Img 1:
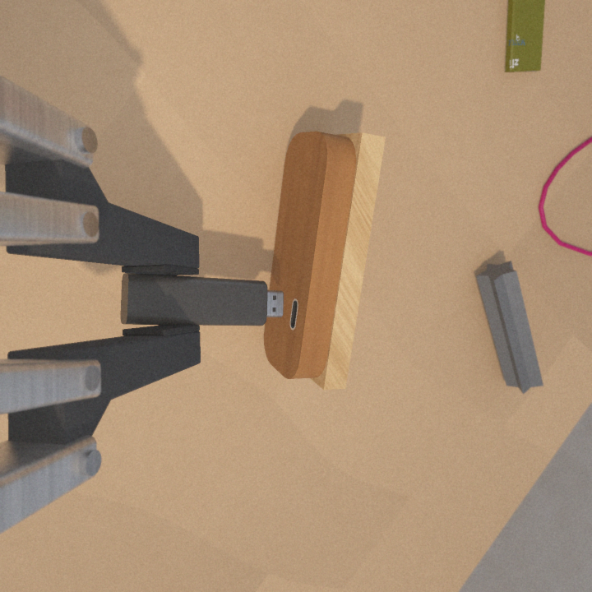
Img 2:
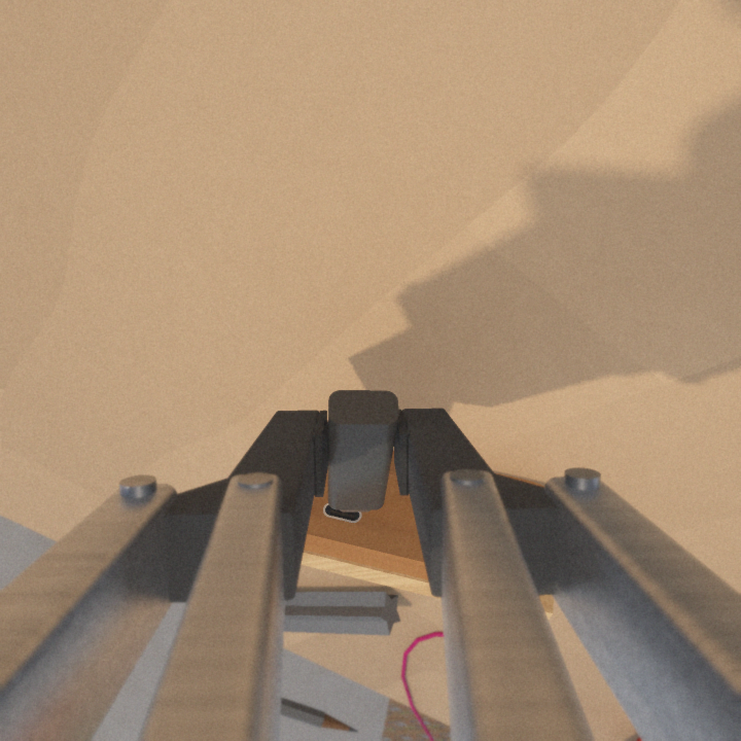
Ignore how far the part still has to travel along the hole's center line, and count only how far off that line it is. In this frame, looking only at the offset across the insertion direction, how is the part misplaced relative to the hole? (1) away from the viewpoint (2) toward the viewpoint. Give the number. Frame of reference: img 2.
2

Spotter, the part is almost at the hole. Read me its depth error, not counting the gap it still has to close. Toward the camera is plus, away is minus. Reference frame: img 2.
+1 mm

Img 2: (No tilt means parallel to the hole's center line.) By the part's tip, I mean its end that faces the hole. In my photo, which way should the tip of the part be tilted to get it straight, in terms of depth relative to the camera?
Toward the camera

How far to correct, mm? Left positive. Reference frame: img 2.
3 mm

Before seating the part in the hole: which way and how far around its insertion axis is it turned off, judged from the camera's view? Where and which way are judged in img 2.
counterclockwise 15°

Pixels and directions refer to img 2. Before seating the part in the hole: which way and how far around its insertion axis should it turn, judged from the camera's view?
clockwise 15°
